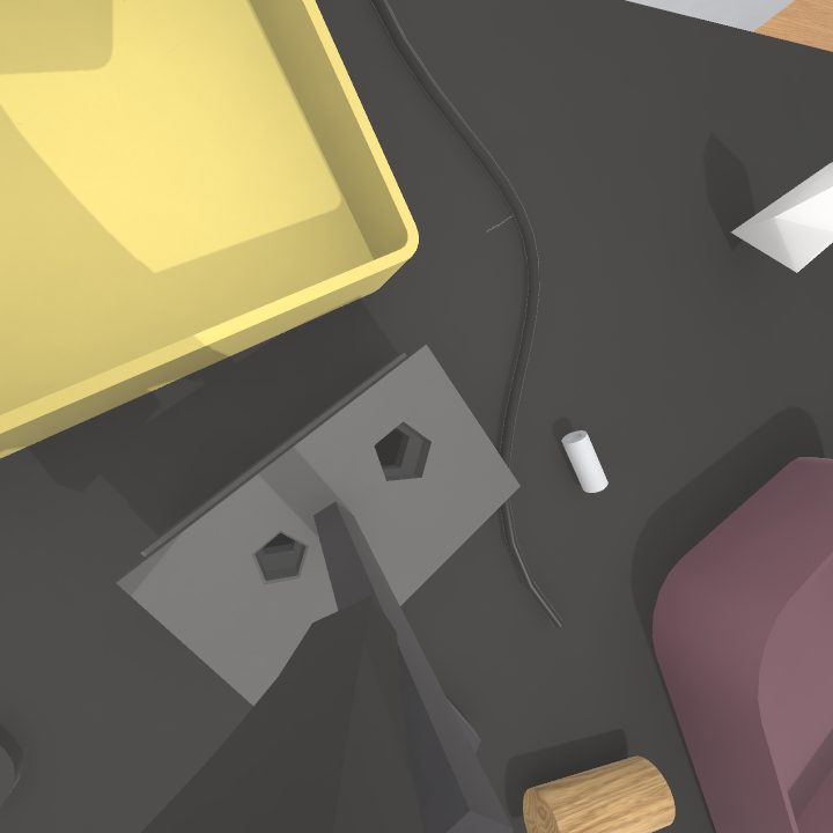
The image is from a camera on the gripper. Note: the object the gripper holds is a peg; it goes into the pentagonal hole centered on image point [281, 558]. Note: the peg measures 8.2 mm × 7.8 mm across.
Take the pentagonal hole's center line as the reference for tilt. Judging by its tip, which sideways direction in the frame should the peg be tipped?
Left
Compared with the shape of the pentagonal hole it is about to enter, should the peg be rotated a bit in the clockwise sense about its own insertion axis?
No
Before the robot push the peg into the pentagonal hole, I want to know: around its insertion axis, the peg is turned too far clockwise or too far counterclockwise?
Too far clockwise
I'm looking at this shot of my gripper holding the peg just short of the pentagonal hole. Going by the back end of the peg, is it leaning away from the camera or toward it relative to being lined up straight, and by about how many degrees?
Away from the camera, 7°
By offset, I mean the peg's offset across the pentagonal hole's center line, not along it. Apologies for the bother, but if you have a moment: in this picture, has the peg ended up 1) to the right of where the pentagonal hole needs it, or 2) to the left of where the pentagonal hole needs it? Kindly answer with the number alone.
1
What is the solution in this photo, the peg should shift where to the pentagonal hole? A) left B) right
A
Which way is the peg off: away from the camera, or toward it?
toward
